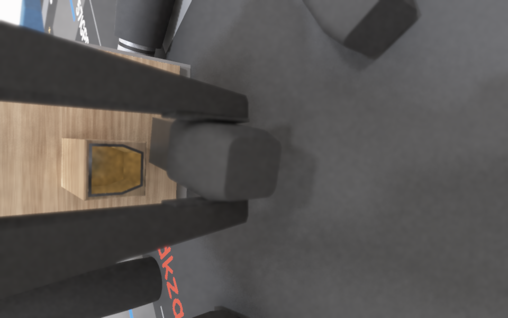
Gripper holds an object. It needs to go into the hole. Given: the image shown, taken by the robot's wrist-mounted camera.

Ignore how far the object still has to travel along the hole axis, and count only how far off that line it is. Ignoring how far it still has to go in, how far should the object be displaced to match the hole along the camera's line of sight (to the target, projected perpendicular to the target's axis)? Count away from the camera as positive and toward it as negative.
-11 mm
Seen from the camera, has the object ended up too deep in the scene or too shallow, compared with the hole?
Too deep
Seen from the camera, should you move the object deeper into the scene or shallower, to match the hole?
Shallower
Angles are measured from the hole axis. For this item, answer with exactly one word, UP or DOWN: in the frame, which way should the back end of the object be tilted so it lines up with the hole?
UP
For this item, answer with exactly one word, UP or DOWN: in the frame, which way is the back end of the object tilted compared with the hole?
DOWN
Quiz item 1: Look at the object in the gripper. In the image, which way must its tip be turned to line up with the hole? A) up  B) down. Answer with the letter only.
B
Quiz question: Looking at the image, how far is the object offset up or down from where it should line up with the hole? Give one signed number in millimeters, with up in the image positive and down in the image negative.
+11 mm
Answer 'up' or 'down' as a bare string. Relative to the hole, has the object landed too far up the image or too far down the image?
up
